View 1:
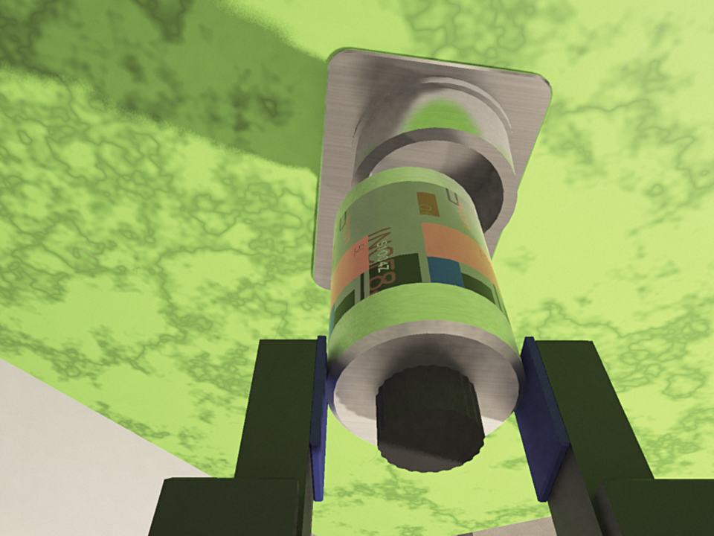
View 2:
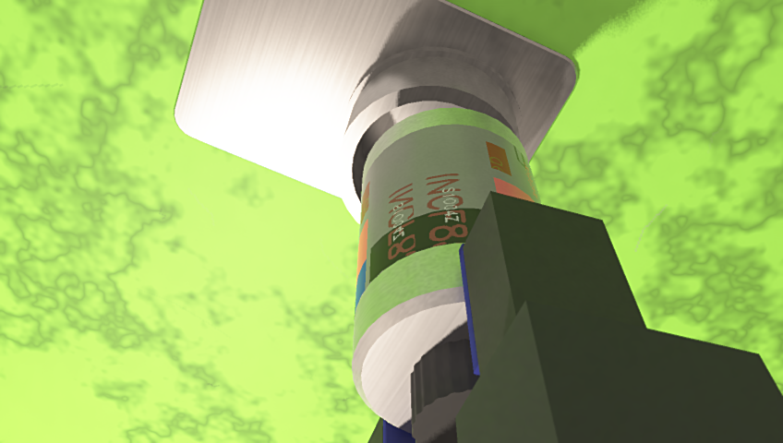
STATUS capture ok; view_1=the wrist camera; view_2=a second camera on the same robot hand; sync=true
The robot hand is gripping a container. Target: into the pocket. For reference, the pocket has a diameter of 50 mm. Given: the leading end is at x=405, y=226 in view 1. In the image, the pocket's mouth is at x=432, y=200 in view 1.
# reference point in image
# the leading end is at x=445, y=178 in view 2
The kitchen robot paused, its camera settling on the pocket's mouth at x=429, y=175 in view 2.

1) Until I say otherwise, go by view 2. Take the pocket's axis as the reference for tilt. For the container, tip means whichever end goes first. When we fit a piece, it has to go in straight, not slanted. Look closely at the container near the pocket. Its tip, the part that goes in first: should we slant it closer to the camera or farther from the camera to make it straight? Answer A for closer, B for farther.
B
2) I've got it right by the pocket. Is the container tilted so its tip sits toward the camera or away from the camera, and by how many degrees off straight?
Tip toward the camera, 6°
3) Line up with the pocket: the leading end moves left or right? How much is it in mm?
4.8 mm left
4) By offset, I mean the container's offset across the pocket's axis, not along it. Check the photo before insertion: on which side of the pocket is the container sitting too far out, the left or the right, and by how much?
The right, 4.8 mm
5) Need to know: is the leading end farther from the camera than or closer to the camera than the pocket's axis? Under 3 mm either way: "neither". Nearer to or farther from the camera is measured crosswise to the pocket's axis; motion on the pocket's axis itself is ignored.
closer
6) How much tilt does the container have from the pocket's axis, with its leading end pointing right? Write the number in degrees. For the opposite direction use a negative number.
-4
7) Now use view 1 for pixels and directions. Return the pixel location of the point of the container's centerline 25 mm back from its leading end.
x=410, y=273
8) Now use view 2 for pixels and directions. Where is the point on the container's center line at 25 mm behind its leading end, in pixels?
x=451, y=232
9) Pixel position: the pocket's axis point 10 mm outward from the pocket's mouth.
x=428, y=190
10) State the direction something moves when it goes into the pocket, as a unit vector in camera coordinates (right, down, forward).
[0.08, -0.52, 0.85]
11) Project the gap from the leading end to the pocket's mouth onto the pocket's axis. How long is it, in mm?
17.7 mm
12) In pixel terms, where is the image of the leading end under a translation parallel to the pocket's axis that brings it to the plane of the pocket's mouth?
x=445, y=151
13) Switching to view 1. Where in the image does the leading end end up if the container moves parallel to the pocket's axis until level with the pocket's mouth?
x=406, y=194
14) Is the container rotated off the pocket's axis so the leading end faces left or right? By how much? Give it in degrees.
5° left
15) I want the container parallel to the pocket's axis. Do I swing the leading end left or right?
right
